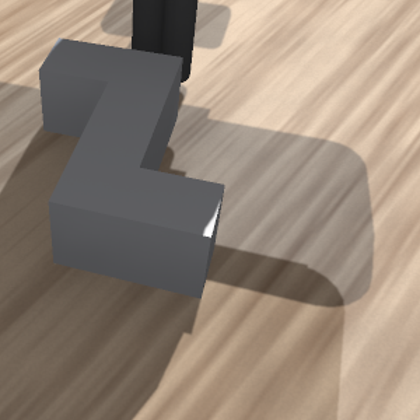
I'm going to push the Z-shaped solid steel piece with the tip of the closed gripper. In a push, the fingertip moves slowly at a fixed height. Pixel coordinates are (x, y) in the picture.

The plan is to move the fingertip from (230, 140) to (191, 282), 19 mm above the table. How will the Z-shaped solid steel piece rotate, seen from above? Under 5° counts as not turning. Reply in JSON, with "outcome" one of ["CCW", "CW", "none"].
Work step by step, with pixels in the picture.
In the picture, it goes mostly down.
The center of mass is at (122, 153). Projected to the push's height, it's at (122, 138).
The push's line passes right of the center of mass.
Pushing down, right of the center of mass, turns it clockwise.
Answer: {"outcome": "CW"}
